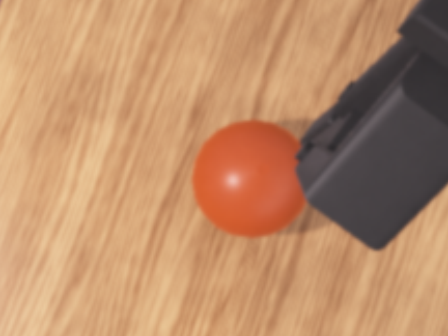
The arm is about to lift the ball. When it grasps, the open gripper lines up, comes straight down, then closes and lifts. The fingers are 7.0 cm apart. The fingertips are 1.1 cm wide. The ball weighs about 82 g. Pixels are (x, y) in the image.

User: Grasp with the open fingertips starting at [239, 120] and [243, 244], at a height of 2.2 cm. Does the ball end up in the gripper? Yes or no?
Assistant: Yes
